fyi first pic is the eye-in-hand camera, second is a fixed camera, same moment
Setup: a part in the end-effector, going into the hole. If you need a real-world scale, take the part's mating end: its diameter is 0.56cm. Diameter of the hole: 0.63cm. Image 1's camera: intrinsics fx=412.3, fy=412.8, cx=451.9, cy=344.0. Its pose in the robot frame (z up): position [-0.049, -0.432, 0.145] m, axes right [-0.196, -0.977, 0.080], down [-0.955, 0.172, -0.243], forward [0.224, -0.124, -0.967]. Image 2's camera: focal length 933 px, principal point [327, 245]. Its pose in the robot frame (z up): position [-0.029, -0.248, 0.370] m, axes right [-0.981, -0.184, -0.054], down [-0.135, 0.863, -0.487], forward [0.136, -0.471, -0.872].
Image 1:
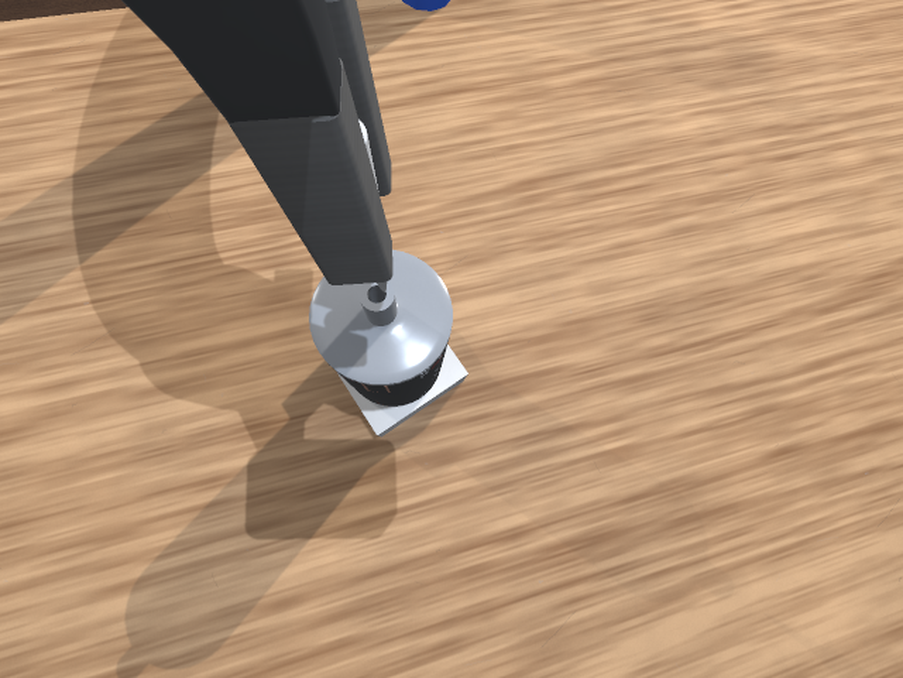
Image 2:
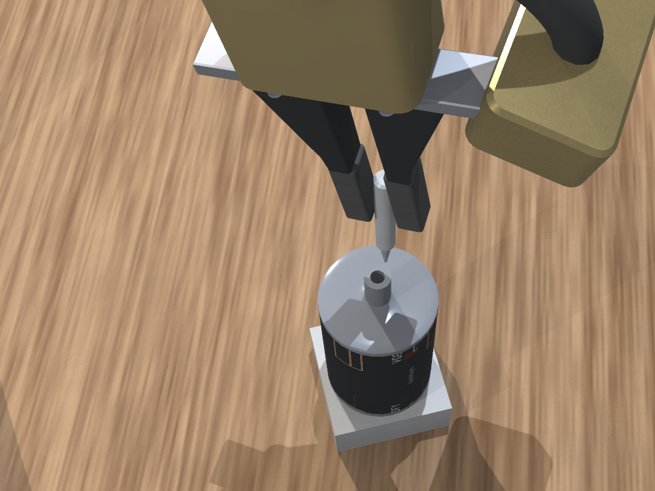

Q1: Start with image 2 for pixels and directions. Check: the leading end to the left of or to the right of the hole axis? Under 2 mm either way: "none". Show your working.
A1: Leading end at [385, 261], hole at [377, 277]
Gap along the axis ≈ 9.9 mm
Pushed straight in, it lands at [385, 272]
Its miss has a component of 8.1 px to the right
Scale that way ≈ 2.34 px/mm
Offset = 8.1 / 2.34 = 3.5 mm
=> right

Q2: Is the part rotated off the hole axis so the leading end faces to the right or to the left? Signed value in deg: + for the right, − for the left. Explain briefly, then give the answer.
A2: Leading end at [385, 261]
50 mm back along its center line: [385, 200]
If it were straight, that would be at [385, 197]
The difference has a component of 0.7 px to the left
At about 2.7 px/mm, that's 0.7 / 2.7 = 0.3 mm
Its upper end leans asin(0.3 / 50) = 0° that way
=> 0

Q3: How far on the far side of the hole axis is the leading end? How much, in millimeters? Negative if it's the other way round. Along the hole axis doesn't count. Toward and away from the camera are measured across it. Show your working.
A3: Image 2: leading end at [385, 261], hole at [377, 277]
Image 1: leading end at [384, 290], hole at [376, 294]
Let g be the gap along the axis, d the offset away from image 2's camera, and s the offset to the right in image 2
s ≈ 3.5 mm
In image 2 it looks 6.5 mm out along the axis: 0.46 g + 0.89 d - 0.01 s = 6.5
In image 1 it looks 2.5 mm across the axis (right is positive): 1.0 d + 0.07 s = 2.5
Solving: g = 9.8 mm, d = 2.3 mm
=> 2.3

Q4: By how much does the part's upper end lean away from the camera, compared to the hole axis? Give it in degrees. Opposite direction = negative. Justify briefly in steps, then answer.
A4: If it were straight, the part would be seen about 28° from end-on
It's seen about 27° from end-on
Its upper end leans 28 - 27 = 1° nearer to the camera, so its leading end points further from the camera
=> -1
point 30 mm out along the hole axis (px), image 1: [365, 252]
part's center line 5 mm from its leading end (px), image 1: [382, 284]
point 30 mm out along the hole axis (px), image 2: [377, 242]
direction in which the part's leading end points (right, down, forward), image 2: [0.06, 0.47, 0.88]
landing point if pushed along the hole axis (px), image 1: [386, 301]

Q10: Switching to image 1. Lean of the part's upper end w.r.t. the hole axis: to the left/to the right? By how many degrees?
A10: 1° left

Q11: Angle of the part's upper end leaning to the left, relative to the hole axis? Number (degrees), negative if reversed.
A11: 1
